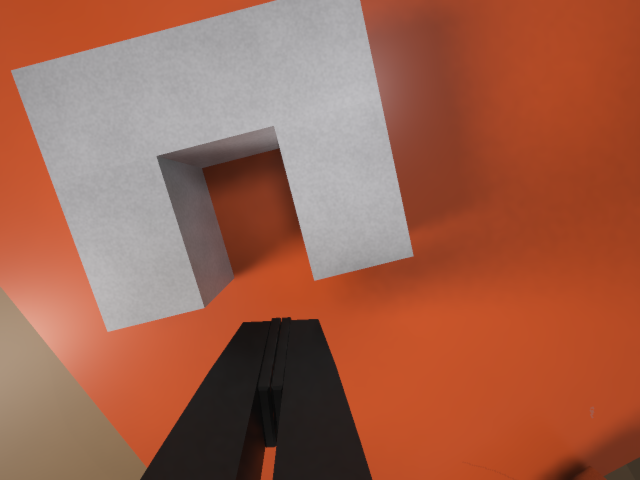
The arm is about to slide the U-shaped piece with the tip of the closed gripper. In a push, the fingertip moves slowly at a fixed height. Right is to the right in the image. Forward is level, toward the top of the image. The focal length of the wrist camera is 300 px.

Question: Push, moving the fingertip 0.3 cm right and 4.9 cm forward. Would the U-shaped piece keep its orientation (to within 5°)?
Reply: No.

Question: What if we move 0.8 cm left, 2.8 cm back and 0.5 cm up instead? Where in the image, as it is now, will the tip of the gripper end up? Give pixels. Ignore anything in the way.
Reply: (253, 450)
